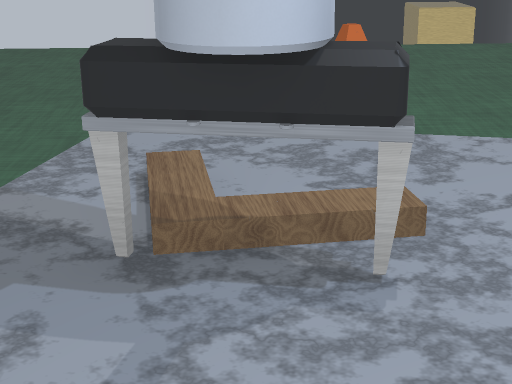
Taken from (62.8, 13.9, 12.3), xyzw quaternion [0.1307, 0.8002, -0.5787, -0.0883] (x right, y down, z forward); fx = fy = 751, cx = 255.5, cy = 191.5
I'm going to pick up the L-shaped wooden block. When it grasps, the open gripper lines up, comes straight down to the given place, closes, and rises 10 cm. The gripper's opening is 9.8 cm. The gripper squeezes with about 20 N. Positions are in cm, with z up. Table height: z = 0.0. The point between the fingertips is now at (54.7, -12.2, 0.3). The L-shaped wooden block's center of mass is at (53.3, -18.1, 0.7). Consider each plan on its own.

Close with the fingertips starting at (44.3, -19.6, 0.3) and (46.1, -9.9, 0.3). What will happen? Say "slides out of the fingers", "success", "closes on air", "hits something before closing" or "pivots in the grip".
closes on air

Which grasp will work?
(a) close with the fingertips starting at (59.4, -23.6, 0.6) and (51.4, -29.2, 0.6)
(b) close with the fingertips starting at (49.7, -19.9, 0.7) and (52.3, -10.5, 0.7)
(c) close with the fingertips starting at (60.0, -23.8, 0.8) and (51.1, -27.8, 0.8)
(b)

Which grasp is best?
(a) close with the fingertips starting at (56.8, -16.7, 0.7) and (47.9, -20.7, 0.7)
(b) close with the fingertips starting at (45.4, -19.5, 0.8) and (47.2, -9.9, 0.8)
(b)

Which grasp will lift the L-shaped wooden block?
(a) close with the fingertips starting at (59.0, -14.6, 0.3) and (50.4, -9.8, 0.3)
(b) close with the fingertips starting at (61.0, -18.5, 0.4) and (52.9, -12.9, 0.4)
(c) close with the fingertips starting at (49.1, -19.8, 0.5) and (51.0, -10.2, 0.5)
(c)

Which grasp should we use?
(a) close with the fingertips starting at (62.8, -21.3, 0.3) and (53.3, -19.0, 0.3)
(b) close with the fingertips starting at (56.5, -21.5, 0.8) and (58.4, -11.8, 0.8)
(a)

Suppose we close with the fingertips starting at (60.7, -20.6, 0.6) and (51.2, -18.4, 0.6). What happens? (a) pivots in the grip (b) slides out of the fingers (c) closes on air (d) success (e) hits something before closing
d

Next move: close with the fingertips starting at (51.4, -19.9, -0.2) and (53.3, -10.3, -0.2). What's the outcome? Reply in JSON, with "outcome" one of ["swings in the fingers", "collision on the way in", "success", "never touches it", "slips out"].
{"outcome": "collision on the way in"}

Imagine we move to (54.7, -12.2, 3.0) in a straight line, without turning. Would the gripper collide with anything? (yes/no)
no

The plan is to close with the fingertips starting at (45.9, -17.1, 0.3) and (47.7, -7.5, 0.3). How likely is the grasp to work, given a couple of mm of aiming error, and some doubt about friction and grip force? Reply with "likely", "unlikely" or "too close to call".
too close to call

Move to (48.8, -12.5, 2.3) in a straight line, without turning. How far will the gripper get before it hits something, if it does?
About 1.0 cm
